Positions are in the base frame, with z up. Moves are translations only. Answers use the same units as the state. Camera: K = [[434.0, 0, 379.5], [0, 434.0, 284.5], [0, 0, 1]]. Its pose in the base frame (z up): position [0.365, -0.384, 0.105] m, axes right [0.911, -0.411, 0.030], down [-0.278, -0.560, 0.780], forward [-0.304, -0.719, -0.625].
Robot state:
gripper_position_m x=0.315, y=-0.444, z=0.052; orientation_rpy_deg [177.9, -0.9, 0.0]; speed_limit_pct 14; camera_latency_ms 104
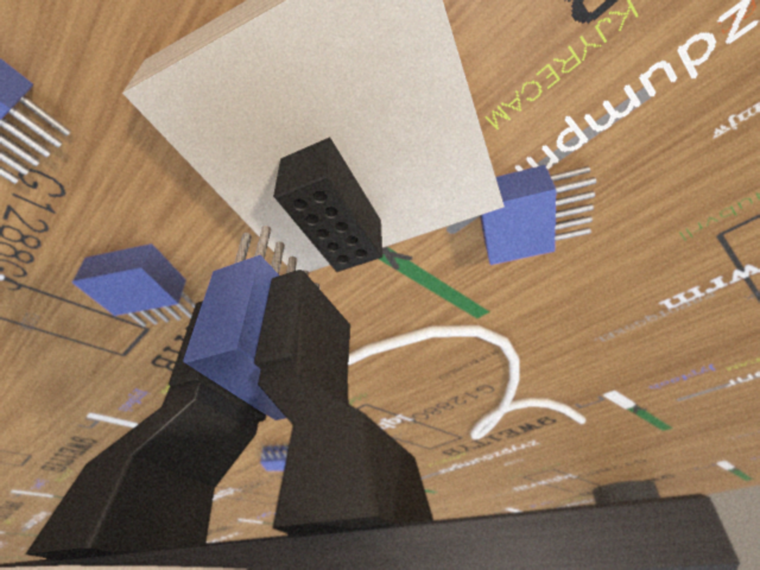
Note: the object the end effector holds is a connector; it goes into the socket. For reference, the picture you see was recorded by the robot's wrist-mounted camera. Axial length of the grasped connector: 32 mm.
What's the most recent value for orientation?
[177.9, -0.9, 0.0]
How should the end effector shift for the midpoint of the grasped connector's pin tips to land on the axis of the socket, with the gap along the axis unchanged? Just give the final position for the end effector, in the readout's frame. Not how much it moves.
x=0.326, y=-0.447, z=0.052
